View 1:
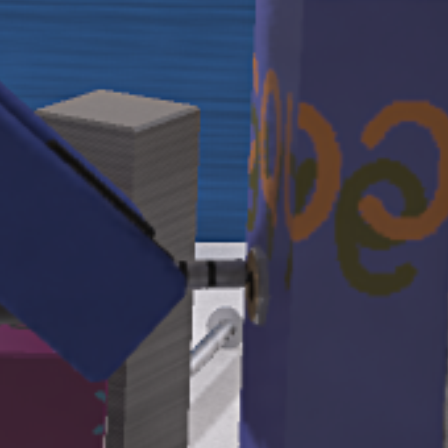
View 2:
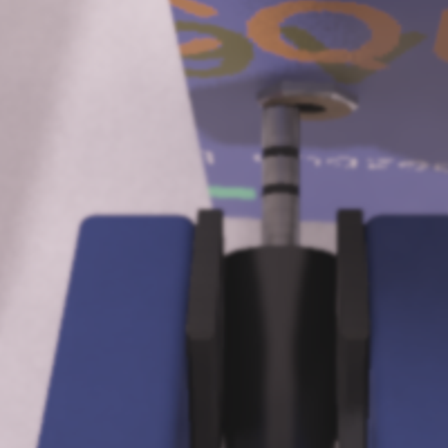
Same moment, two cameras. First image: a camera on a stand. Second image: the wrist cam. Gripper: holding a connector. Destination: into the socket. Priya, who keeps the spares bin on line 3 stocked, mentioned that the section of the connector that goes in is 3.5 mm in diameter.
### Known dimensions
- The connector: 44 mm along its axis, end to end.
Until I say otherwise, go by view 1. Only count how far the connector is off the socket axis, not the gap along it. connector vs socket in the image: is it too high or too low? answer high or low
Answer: high
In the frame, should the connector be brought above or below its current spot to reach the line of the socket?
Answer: Below
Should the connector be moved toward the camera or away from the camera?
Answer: toward the camera
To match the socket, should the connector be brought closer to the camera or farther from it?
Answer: Closer
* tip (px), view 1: (246, 273)
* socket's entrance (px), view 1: (251, 285)
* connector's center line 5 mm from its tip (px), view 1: (206, 274)
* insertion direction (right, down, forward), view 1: [0.98, 0.02, 0.19]
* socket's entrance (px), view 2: (307, 108)
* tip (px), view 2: (281, 106)
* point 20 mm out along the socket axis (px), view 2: (296, 323)
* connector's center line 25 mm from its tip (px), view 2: (280, 380)
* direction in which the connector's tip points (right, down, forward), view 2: [0.00, -0.93, 0.38]
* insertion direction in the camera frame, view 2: [0.05, -0.92, 0.38]
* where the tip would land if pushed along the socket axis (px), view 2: (281, 104)
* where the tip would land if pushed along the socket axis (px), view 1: (248, 273)
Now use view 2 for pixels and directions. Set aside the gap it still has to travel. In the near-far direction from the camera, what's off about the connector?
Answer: It's too near the camera.
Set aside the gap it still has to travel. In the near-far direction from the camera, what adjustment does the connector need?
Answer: Move it farther from the camera.
